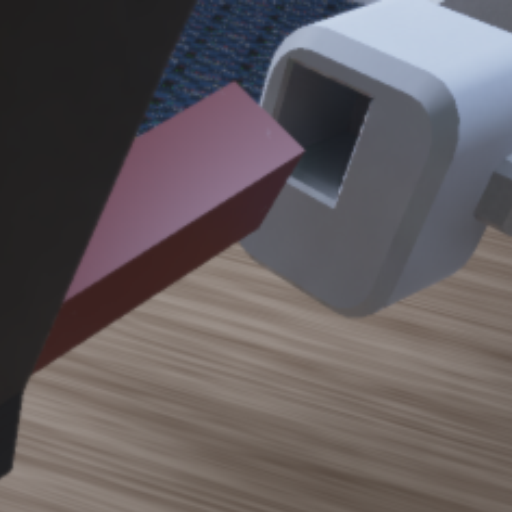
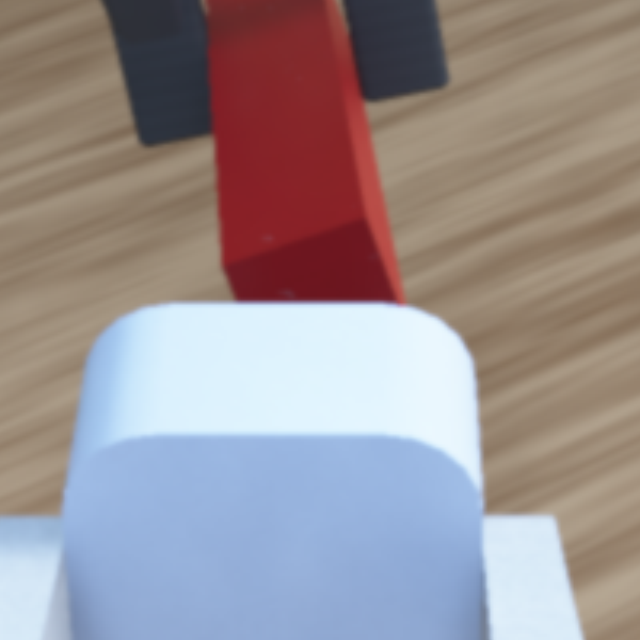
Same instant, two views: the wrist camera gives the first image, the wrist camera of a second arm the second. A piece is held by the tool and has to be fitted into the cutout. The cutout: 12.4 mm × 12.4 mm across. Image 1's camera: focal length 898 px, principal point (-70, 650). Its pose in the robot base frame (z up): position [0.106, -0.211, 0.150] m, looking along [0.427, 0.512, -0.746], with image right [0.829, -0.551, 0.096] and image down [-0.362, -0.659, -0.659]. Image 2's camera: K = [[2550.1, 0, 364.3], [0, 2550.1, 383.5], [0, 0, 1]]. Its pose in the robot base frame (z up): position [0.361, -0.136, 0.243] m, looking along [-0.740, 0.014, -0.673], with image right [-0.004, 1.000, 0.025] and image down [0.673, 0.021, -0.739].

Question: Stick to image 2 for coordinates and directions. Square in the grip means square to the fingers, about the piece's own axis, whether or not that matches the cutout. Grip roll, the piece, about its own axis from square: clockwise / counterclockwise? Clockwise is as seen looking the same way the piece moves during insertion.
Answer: Clockwise
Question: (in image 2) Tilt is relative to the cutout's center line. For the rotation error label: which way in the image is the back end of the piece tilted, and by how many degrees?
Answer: Left, 4.1°
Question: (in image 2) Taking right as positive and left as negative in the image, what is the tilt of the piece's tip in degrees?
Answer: 4.1°
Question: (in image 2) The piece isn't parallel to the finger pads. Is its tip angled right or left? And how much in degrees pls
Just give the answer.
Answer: 0.0 degrees
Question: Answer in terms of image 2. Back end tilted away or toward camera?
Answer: away
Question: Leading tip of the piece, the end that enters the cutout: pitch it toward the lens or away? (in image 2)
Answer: Away
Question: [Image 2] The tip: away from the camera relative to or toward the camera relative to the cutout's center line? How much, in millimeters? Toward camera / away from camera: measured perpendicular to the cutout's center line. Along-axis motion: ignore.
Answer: Toward, 1 mm
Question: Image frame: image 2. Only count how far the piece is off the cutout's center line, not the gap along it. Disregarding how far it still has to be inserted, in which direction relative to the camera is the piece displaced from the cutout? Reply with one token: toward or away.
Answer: toward
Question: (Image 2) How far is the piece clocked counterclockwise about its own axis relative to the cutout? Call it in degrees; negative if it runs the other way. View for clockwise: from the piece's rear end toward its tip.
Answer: -18.5
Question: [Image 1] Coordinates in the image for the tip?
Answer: (247, 157)
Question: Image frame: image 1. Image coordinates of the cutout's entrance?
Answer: (311, 133)
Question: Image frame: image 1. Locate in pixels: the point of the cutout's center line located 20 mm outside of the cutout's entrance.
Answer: (196, 179)
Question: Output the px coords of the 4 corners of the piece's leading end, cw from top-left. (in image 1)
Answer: (234, 81), (305, 150), (258, 228), (195, 164)
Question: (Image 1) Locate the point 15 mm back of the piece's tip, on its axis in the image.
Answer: (159, 212)
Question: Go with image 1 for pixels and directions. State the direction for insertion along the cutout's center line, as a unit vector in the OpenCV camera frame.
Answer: [0.83, -0.46, 0.31]
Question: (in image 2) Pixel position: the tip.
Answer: (319, 306)
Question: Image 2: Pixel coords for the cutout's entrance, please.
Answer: (329, 407)
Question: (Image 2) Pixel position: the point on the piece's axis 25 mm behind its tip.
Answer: (302, 184)
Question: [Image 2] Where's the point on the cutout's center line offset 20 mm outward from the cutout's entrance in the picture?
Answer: (332, 269)
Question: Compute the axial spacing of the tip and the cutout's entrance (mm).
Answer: 13 mm
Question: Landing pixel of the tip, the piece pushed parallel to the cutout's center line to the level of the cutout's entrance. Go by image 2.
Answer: (316, 397)
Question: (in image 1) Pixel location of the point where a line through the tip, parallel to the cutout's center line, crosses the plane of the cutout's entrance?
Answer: (320, 129)
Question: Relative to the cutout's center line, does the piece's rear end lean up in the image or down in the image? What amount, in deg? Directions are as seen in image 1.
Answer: Down, 7.8 degrees
